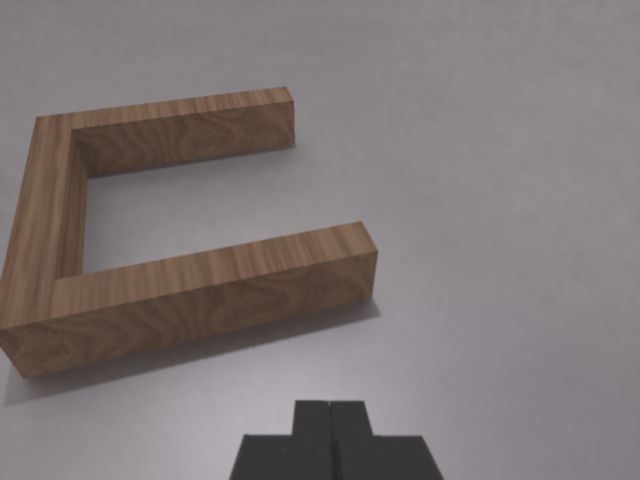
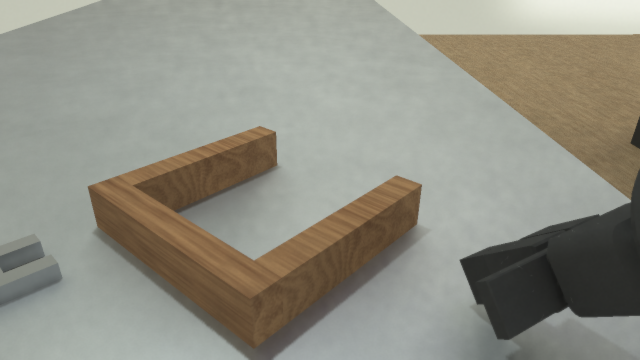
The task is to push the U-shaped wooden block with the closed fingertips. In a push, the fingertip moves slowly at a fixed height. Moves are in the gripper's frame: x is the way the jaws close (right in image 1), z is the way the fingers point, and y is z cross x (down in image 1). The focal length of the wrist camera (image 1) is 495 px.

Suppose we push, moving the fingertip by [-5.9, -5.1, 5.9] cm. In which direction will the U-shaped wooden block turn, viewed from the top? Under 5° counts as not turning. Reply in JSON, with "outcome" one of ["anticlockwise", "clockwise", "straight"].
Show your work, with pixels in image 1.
The push goes from [329, 435] to [181, 248].
In image 1, it goes mostly up.
The center of mass is at [149, 203].
The push's line passes through the center of mass.
Pushing up, through the center of mass, slides it with almost no turn.
Answer: {"outcome": "straight"}

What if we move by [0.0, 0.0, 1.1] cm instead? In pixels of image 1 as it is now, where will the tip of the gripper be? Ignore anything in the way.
[328, 420]

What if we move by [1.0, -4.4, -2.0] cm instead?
[375, 296]

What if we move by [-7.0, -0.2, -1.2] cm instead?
[69, 443]
